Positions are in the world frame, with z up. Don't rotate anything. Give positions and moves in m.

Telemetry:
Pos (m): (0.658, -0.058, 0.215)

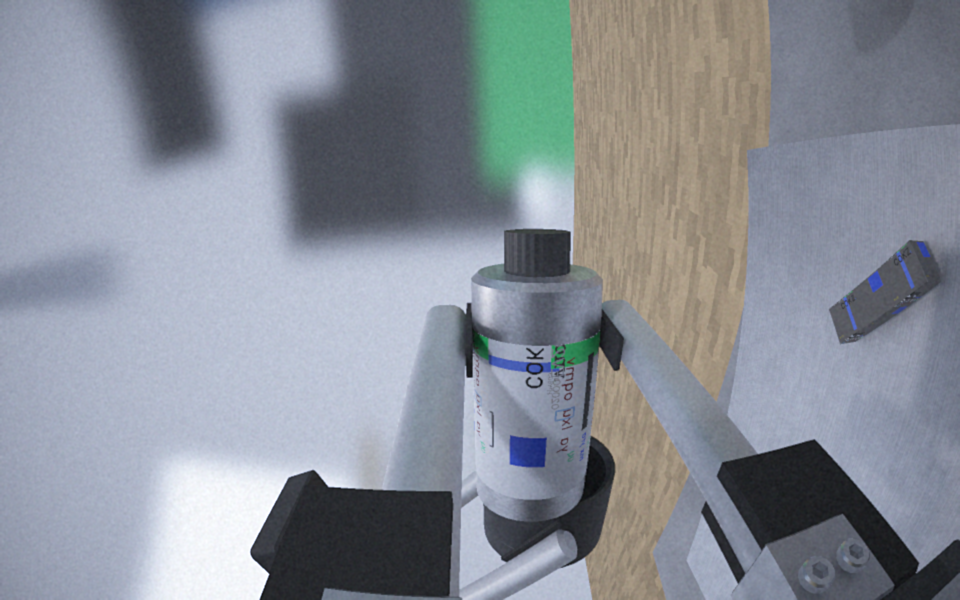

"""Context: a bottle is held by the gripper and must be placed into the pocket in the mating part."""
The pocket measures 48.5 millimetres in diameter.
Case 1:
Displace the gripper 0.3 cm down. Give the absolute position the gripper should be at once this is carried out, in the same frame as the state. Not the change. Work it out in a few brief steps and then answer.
Now at (0.658, -0.058, 0.215)
Move by (0.000, 0.000, -0.003)
x: 0.658 + 0.000 = 0.658
y: -0.058 + 0.000 = -0.058
z: 0.215 - 0.003 = 0.212
=> (0.658, -0.058, 0.212)
